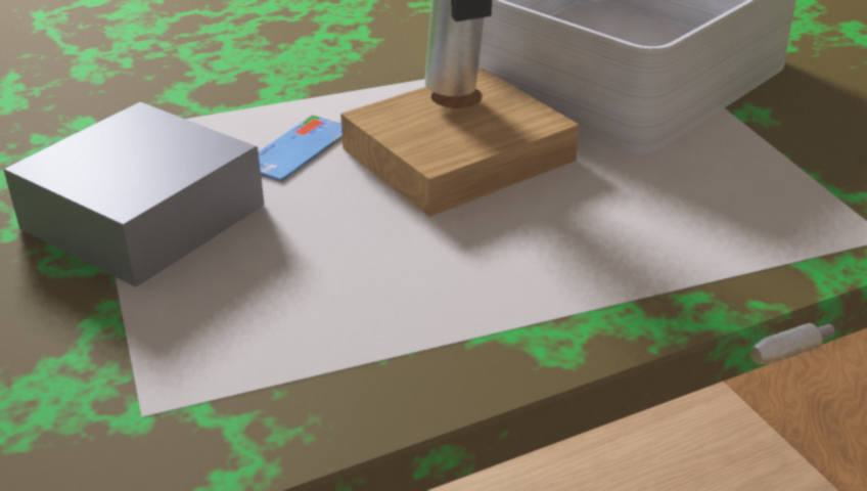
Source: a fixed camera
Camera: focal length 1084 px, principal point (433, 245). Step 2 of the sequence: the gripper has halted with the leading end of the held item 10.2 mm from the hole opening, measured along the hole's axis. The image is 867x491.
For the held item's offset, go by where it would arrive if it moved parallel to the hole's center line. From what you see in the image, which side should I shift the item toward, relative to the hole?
The right
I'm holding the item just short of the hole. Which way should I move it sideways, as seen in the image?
Right.
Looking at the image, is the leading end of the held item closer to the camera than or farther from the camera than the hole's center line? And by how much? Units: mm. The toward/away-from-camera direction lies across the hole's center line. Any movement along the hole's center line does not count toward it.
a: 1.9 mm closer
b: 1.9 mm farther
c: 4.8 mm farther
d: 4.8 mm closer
d
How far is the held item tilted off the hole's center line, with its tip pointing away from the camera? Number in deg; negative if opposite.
0
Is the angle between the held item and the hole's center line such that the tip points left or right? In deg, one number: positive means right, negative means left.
-5
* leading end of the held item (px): (450, 84)
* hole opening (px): (456, 96)
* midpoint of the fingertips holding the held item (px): (458, 3)
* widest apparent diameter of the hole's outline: 52 px
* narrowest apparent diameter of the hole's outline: 24 px
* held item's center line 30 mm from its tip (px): (455, 37)
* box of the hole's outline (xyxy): [430, 84, 482, 108]
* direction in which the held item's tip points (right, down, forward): [-0.08, 0.82, 0.56]
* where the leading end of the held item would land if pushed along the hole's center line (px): (450, 100)
